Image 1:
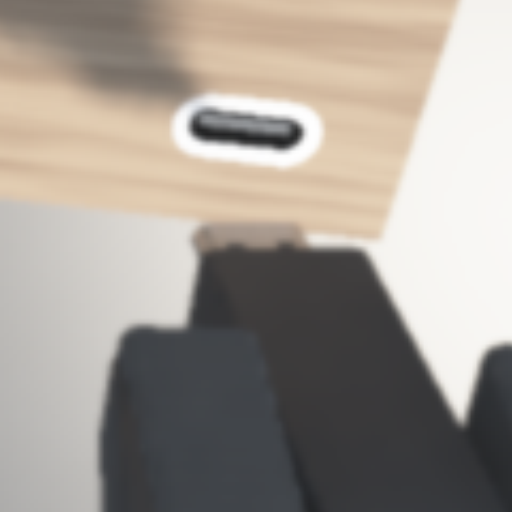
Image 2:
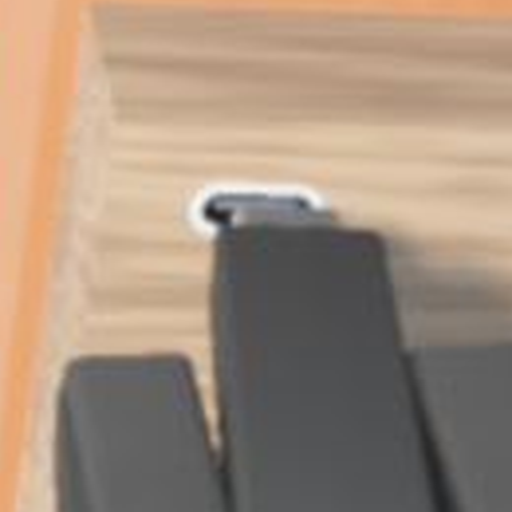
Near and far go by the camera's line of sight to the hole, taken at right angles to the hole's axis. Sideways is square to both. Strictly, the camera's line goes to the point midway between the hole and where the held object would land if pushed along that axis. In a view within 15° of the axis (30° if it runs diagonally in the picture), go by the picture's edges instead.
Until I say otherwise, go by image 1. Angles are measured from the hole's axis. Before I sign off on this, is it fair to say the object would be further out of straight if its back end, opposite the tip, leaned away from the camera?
Yes

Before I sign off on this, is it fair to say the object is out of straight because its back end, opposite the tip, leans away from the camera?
Yes

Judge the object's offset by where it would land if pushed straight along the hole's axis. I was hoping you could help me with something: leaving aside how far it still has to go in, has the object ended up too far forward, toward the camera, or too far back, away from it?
back

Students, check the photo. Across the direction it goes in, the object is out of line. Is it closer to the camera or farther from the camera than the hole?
Farther

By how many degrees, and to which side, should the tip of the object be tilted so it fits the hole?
6.0° to the right

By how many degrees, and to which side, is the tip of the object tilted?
6.0° to the left

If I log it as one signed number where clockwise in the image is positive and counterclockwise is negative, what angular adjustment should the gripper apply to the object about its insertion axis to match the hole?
4.4°

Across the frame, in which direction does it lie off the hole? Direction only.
left
